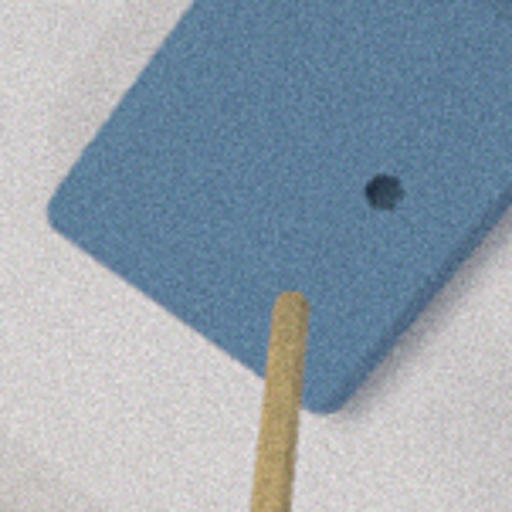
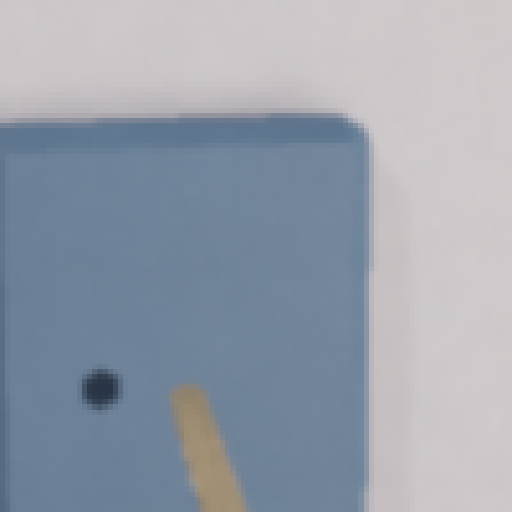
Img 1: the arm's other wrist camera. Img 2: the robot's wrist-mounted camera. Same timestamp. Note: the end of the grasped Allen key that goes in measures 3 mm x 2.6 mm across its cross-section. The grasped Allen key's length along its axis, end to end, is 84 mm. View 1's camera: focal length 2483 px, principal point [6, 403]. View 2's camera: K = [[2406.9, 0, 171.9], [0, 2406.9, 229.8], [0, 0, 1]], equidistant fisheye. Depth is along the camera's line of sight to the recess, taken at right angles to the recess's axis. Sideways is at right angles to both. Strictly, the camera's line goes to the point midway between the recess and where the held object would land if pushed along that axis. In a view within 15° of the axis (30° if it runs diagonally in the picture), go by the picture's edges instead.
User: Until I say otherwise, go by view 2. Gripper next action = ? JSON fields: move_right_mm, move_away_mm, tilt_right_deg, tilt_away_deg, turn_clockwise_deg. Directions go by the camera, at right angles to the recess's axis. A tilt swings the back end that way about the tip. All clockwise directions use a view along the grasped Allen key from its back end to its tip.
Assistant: {"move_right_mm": -5.6, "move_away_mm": 2.6, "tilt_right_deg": 4, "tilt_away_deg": 4, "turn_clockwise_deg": 5}
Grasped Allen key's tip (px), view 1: [292, 304]
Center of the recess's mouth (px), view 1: [384, 192]
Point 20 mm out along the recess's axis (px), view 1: [366, 268]
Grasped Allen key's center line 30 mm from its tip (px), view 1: [273, 477]
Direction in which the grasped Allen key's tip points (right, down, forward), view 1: [0.15, -0.46, 0.87]
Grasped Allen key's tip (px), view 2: [187, 400]
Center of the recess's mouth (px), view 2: [100, 389]
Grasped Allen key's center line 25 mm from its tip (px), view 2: [214, 486]
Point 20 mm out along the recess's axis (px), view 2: [134, 450]
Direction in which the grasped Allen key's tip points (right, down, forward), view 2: [-0.07, -0.17, 0.98]
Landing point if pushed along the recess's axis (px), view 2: [140, 332]
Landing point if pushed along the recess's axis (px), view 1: [320, 210]
